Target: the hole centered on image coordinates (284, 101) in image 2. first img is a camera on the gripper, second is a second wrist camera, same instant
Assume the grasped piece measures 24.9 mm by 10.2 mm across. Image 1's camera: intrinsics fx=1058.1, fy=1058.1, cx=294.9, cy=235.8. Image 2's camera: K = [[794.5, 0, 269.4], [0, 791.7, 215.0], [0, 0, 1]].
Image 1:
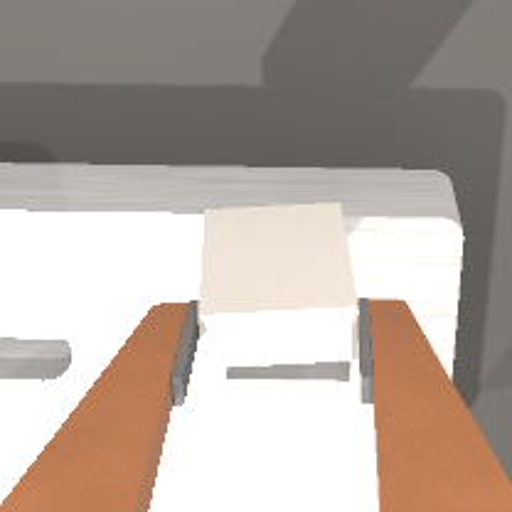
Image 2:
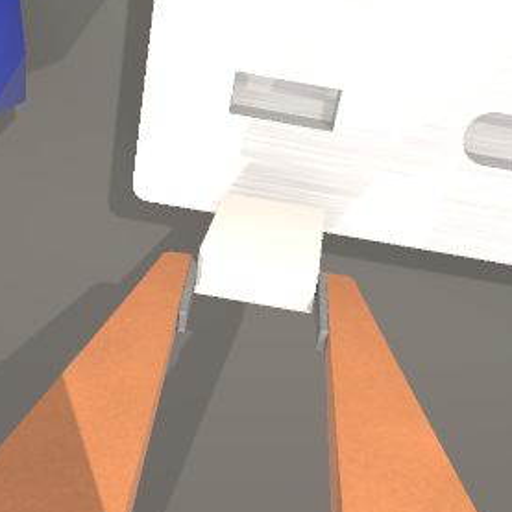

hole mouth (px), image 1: [287, 358]
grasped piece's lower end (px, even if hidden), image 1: [273, 227]
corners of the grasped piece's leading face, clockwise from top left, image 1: [211, 211], [333, 205], [334, 242], [214, 248]
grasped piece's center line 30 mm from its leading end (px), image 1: [278, 317]
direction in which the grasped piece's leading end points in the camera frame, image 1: [-0.04, -0.49, 0.87]
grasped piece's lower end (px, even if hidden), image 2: [272, 218]
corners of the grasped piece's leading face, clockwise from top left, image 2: [230, 196], [319, 211], [314, 239], [226, 224]
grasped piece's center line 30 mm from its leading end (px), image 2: [258, 269]
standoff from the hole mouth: 1 mm
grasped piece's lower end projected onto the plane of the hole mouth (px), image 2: [272, 216]
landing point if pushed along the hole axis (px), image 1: [274, 224]
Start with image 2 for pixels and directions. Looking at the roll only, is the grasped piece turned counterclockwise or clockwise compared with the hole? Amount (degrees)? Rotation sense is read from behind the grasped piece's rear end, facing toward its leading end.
counterclockwise, 2°
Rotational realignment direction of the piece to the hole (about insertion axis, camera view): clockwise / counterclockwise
clockwise
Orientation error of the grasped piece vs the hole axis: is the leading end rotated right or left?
right
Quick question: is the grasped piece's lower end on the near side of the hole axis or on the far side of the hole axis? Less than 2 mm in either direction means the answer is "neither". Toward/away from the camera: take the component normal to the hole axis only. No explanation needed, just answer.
far side
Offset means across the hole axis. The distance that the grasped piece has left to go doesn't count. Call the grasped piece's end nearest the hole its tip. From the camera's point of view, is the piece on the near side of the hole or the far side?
The far side.
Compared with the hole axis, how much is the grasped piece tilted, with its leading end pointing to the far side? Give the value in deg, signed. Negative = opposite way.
3
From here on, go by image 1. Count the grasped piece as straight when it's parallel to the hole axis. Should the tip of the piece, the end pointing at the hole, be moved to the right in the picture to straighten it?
Yes
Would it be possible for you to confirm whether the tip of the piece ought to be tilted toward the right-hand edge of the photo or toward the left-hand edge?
It ought to be tilted toward the right-hand edge.
